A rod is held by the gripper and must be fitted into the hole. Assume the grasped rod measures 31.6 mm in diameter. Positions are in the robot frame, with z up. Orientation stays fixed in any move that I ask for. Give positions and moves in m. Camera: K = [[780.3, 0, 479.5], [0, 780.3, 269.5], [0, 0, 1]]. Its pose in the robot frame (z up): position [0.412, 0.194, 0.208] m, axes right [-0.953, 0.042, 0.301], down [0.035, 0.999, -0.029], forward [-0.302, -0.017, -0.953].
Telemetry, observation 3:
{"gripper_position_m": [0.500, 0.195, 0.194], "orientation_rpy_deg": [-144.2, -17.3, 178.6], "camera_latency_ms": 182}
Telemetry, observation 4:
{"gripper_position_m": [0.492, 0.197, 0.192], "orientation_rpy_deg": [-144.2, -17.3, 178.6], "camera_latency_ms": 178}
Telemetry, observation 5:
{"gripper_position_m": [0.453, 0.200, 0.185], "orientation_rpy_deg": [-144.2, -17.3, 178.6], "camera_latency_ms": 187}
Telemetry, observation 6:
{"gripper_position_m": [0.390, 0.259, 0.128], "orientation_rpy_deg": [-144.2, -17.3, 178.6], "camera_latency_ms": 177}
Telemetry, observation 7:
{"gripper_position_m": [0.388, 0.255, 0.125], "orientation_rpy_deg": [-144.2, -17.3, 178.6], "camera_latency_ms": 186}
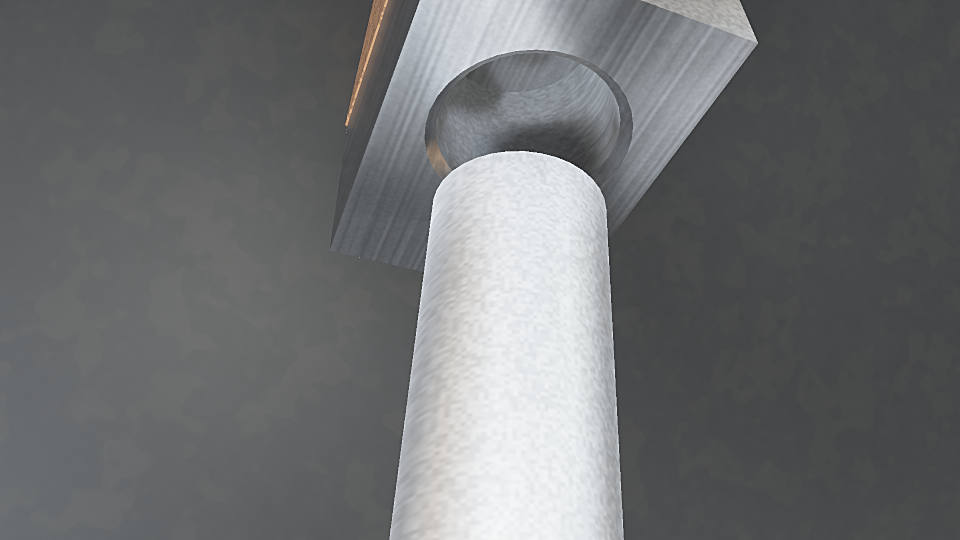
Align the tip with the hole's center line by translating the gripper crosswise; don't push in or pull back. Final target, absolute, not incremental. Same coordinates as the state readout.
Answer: [0.388, 0.249, 0.132]
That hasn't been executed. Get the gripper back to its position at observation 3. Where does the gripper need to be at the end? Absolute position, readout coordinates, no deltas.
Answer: [0.500, 0.195, 0.194]
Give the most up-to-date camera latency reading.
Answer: 186 ms
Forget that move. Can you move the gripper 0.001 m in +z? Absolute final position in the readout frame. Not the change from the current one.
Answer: [0.388, 0.255, 0.126]
